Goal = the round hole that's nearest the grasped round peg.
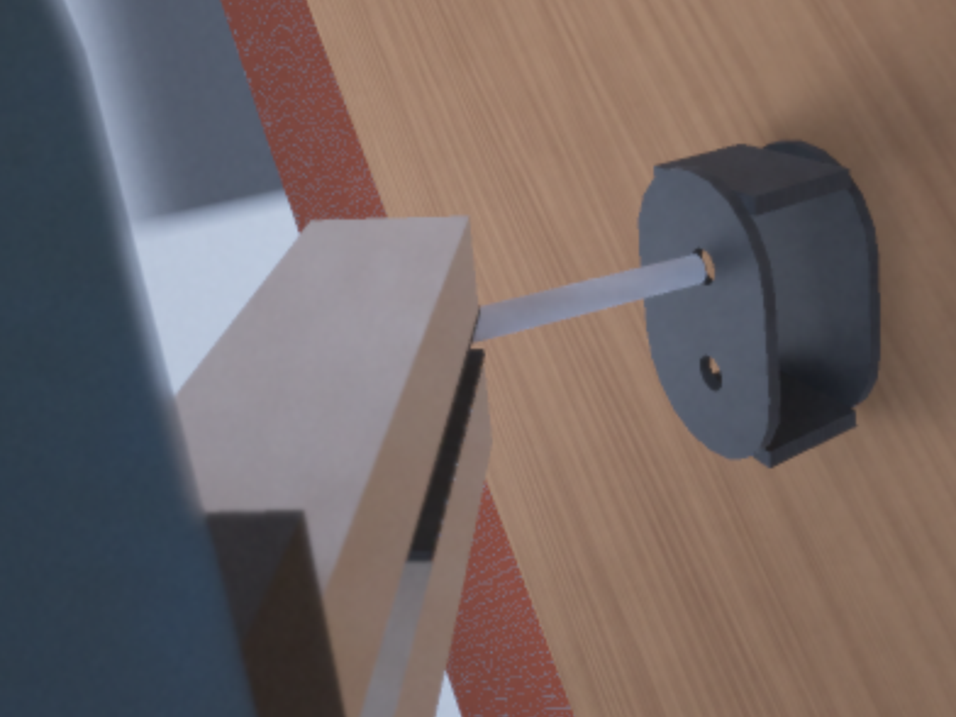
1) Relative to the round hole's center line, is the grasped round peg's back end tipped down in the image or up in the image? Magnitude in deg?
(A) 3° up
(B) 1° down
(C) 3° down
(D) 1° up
A
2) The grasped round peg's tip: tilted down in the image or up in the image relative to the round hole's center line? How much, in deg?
3° down
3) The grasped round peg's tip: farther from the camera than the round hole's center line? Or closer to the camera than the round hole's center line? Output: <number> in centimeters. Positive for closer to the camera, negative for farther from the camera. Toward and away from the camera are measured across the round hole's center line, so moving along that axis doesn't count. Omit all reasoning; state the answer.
-0.02
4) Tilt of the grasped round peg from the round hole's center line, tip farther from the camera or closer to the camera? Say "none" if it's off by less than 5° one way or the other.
none
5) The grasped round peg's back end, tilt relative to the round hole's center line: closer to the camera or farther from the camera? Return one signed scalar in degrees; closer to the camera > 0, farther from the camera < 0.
2
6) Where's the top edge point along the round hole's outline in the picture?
[696, 248]
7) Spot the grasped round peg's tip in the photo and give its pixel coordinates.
[700, 267]
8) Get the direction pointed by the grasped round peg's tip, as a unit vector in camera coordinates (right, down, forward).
[0.85, -0.16, 0.51]
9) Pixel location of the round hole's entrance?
[702, 266]
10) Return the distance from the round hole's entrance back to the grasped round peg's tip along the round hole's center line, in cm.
0.03
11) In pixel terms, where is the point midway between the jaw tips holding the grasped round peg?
[408, 332]
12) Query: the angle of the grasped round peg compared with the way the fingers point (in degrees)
58
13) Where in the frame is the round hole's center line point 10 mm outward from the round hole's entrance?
[649, 284]
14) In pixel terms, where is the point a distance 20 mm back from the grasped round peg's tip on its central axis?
[590, 295]
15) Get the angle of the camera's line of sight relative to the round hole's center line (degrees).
58
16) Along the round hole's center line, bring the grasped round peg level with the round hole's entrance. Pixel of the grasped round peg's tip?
[702, 267]
